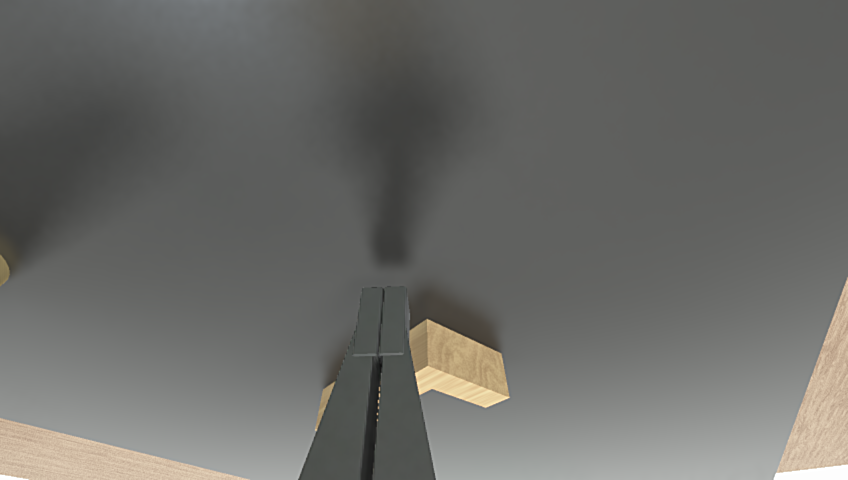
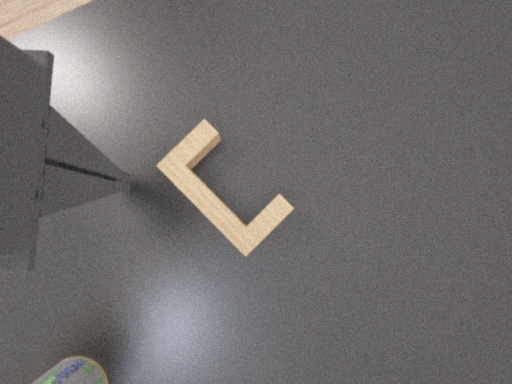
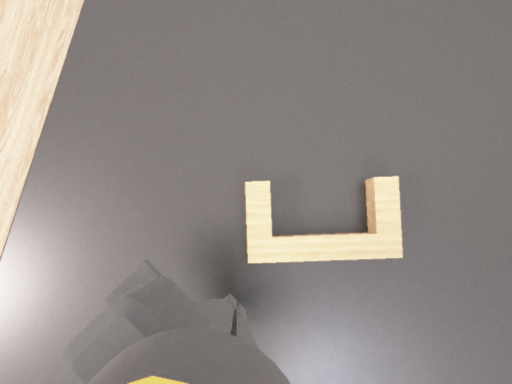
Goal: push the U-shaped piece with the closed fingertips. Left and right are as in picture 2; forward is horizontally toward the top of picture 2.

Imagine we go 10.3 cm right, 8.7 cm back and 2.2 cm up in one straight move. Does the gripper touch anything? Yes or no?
No
